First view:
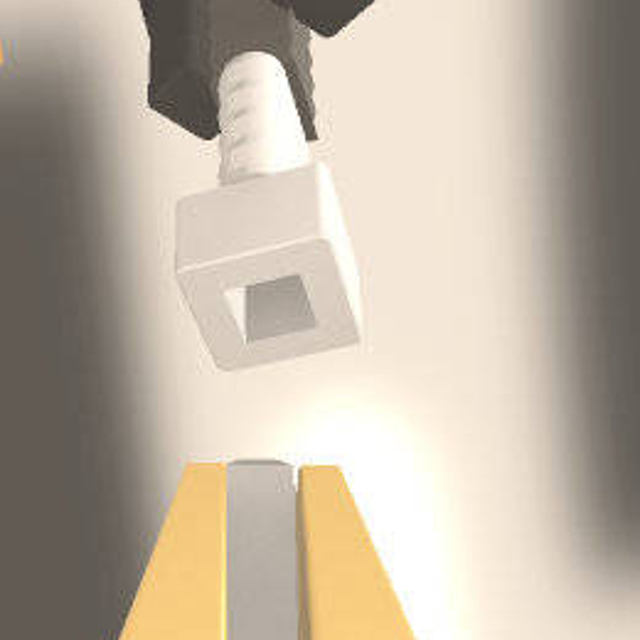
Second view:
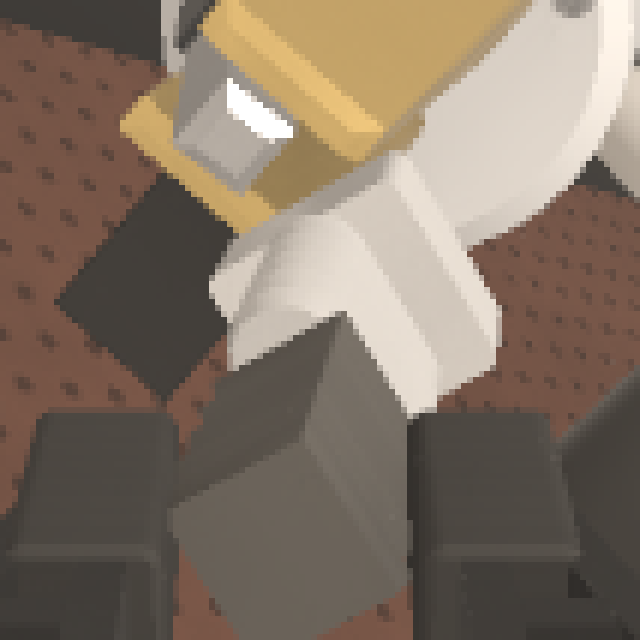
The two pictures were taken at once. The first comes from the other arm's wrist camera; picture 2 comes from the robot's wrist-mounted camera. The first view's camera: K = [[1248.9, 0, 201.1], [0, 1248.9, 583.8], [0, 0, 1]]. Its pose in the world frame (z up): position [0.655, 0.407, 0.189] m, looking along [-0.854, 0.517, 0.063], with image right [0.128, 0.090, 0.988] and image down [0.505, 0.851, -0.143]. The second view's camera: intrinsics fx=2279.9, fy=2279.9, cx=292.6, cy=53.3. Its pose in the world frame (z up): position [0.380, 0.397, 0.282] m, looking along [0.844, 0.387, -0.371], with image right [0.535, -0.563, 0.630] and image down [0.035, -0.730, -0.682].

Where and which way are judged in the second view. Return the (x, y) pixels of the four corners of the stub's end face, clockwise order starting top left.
(229, 109), (269, 140), (237, 178), (196, 147)

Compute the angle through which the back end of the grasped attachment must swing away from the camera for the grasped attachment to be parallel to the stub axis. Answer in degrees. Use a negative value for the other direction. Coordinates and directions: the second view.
5.2

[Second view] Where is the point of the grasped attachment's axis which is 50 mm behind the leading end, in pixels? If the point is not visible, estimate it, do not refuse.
(285, 534)

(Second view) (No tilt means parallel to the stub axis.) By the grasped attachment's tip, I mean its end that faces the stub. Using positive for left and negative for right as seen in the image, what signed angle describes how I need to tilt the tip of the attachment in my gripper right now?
6.9°

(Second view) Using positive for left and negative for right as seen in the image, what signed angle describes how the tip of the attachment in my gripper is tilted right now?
-6.9°

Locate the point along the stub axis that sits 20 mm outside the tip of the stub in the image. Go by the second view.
(226, 230)

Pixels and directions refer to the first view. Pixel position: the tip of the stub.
(257, 469)

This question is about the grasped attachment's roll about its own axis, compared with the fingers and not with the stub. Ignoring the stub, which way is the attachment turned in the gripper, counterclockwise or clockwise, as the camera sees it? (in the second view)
It's turned counterclockwise in the gripper.

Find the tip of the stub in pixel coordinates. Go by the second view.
(233, 143)

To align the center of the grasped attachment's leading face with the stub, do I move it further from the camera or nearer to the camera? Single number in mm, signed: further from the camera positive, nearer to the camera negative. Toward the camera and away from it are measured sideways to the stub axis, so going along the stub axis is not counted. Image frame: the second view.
-7.5

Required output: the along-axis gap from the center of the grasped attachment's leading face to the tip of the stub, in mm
11.5 mm

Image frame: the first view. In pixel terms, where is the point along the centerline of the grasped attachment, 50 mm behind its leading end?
(261, 13)

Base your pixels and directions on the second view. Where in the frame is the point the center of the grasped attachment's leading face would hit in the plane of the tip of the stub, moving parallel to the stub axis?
(360, 229)

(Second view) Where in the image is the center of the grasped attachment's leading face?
(365, 281)

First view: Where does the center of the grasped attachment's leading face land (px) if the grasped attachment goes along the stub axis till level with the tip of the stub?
(273, 406)

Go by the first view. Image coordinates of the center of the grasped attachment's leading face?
(271, 309)

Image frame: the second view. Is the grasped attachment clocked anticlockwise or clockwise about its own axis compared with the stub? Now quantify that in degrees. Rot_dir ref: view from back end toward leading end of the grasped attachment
Clockwise, 19.2 degrees

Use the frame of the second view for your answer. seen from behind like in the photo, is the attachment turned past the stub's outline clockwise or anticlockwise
clockwise

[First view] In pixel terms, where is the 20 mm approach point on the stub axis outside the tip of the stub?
(256, 314)

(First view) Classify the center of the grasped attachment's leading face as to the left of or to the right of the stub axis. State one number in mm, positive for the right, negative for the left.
1.7

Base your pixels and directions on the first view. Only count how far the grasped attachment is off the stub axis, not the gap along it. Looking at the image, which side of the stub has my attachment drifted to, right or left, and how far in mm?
Right, 1.7 mm

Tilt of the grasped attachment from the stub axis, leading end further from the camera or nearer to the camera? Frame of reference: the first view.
Nearer

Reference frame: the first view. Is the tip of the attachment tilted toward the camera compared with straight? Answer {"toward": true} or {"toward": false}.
{"toward": true}

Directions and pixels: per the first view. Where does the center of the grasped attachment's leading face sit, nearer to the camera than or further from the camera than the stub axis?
Nearer

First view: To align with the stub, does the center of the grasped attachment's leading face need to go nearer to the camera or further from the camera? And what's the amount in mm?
Further, 12.7 mm
